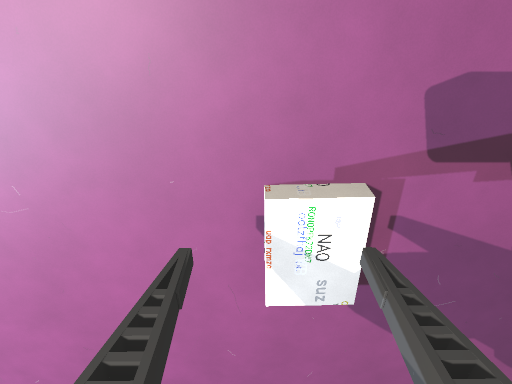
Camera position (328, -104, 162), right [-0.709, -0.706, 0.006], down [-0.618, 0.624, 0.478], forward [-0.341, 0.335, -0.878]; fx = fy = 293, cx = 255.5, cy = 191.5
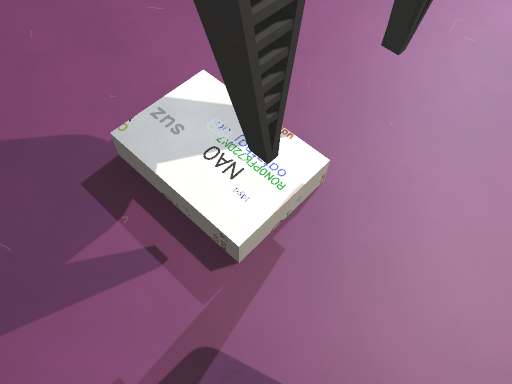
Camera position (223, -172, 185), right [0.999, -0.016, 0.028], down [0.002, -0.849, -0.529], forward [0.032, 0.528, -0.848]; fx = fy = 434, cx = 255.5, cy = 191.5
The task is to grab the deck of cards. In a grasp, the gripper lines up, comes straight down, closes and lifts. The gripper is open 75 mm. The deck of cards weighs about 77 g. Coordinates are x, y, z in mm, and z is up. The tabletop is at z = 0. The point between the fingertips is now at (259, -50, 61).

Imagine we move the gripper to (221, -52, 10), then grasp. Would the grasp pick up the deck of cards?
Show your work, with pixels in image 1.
Open fingertips: (256, 233) and (373, 232)
Their height above the table: 10 mm
Way in: clear.
The fingers overlap it by 7 mm from their tips.
Width at the pads: 61 mm
Once gripped, the pads press on it head-on.
Weight: about 77 g
Center of mass: (311, 248), 14 mm horizontally from the middle of where it's gripped
The pads can hold that.
Answer: Yes.

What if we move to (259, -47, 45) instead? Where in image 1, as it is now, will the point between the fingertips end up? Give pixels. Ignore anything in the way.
(270, 237)

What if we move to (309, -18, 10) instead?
(172, 179)

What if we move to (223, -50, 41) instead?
(320, 267)

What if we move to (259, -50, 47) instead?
(275, 236)

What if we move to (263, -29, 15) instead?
(242, 220)

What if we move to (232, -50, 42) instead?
(309, 259)

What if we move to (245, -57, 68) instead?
(313, 276)
